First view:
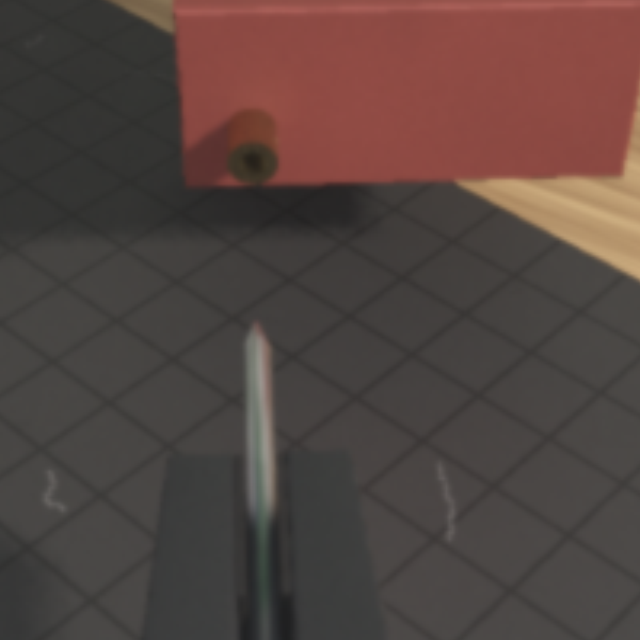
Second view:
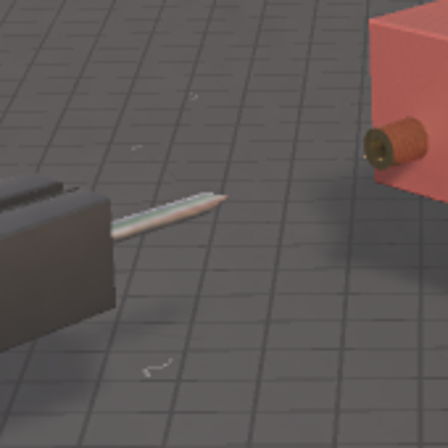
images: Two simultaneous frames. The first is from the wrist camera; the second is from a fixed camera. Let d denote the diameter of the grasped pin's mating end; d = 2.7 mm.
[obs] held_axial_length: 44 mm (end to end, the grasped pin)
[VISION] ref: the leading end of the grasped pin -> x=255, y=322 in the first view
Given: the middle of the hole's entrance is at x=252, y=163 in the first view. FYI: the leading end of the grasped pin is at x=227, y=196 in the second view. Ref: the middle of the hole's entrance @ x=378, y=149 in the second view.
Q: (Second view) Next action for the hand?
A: It's lined up and straight, so push it straight in.
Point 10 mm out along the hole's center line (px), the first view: x=254, y=217
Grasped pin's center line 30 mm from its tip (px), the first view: x=262, y=553
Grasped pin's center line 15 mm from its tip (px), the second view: x=138, y=224
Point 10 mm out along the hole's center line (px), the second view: x=325, y=166
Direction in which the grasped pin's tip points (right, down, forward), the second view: [0.75, -0.17, 0.64]
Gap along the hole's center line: 27 mm
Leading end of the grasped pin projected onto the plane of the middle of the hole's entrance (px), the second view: x=377, y=149
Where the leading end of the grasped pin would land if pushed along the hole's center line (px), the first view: x=251, y=163
